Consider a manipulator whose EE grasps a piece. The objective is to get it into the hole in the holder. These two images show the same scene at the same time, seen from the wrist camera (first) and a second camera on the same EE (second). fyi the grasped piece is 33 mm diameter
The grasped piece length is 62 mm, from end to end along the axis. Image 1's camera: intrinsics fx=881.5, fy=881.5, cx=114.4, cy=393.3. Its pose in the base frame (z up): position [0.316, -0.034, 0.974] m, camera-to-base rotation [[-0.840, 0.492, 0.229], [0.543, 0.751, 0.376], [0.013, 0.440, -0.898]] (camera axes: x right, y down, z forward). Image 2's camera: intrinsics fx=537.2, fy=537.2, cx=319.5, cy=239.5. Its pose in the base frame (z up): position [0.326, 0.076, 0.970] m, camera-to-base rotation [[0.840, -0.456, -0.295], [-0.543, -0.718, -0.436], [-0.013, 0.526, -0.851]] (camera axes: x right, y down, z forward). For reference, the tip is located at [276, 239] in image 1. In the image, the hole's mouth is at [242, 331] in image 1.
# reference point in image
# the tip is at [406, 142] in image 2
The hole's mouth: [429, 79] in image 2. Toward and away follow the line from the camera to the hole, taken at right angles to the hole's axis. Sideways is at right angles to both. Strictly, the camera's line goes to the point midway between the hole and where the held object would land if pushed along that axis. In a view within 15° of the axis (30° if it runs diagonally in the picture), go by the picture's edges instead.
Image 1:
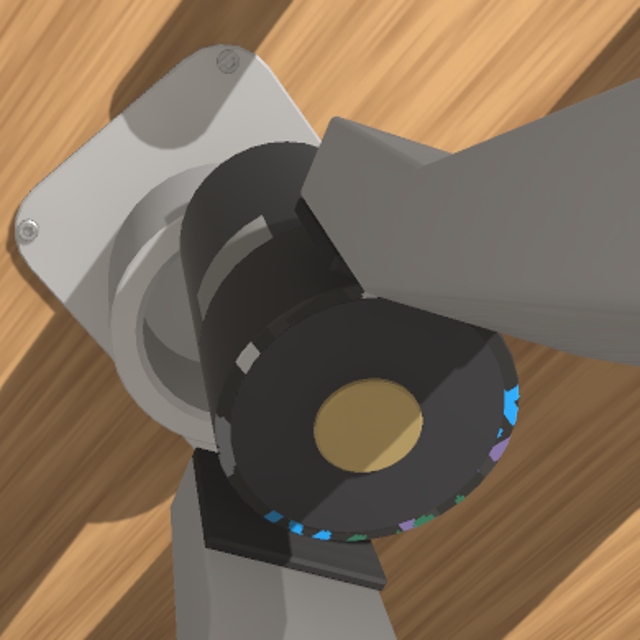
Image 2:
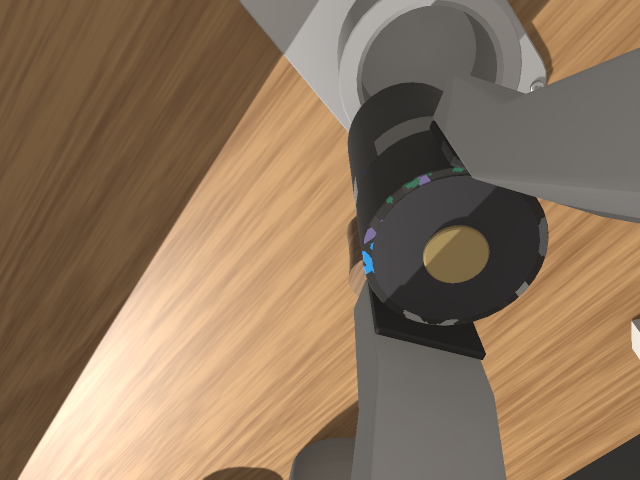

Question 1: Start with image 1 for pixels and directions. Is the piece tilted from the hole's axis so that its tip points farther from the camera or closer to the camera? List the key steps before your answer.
If it were straight, the piece would be seen about 19° from end-on
It's seen about 21° from end-on
Its rear end leans 21 - 19 = 2° farther from the camera, so its tip points closer to the camera
Answer: closer

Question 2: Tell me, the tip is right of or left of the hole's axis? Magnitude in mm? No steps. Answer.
right, 12.1 mm

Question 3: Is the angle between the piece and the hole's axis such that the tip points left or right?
right

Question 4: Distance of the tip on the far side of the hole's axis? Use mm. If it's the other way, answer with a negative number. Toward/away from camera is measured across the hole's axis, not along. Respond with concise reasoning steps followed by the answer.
Image 1: tip at [276, 239], hole at [242, 331]
Image 2: tip at [406, 142], hole at [429, 79]
Let g be the gap along the axis, d the offset away from image 1's camera, and s the offset to the right in image 1
s ≈ 12.1 mm
In image 1 it looks -12.5 mm out along the axis: 0.4 g + 0.91 d - 0.09 s = -12.5
In image 2 it looks 11.1 mm out along the axis: 0.31 g - 0.94 d - 0.12 s = 11.1
Solving: g = 1.1 mm, d = -13.0 mm
Answer: -13.0
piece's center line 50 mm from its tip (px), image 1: [343, 376]
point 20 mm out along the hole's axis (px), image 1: [260, 378]
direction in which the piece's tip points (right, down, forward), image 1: [0.00, -0.48, 0.88]
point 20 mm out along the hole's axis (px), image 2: [443, 102]
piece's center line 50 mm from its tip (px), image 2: [442, 224]
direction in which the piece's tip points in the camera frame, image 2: [0.00, -0.48, 0.88]
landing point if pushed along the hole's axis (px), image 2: [406, 141]
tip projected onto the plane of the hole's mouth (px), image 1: [275, 237]

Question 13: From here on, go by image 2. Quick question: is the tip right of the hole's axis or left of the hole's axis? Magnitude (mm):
left, 12.0 mm

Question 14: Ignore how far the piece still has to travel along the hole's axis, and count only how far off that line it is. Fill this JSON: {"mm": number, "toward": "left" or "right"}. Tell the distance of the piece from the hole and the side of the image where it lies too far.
{"mm": 12.0, "toward": "left"}
